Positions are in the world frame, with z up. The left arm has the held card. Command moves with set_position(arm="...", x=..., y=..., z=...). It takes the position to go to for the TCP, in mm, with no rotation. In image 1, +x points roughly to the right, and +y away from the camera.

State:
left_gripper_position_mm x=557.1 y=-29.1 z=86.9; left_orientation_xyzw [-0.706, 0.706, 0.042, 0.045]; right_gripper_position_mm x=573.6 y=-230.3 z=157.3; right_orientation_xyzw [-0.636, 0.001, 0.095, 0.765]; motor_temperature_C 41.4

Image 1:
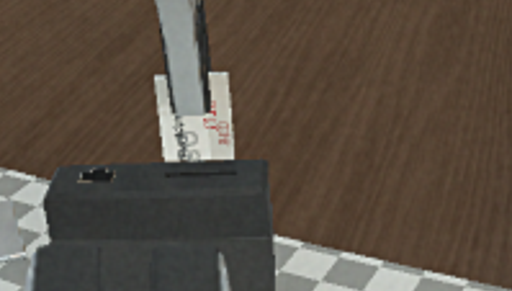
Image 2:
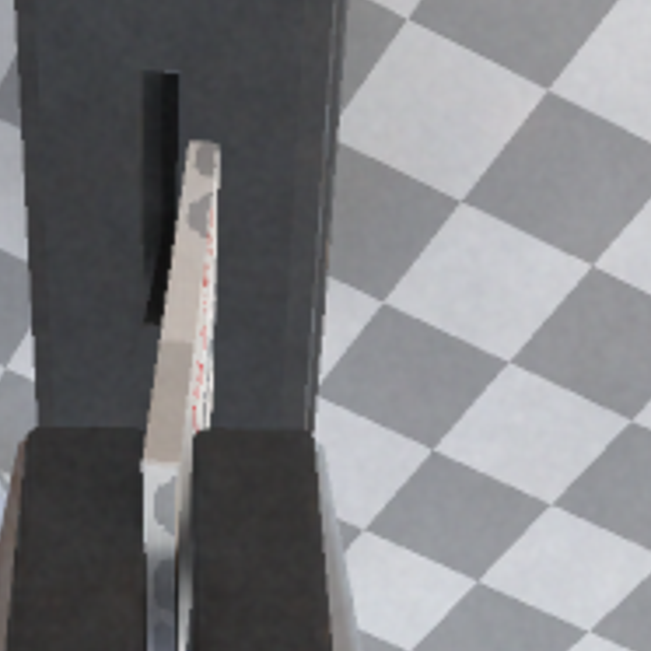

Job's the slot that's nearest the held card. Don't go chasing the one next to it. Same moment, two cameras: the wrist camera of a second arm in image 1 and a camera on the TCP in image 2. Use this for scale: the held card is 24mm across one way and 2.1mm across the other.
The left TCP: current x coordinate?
557.1

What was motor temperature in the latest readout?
41.4 C
